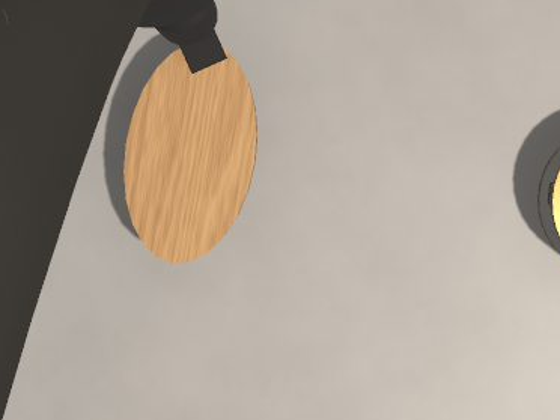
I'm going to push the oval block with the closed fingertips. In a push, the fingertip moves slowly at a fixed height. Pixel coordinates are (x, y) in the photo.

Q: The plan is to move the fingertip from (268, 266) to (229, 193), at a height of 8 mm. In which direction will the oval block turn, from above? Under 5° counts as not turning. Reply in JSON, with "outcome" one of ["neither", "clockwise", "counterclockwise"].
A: {"outcome": "neither"}
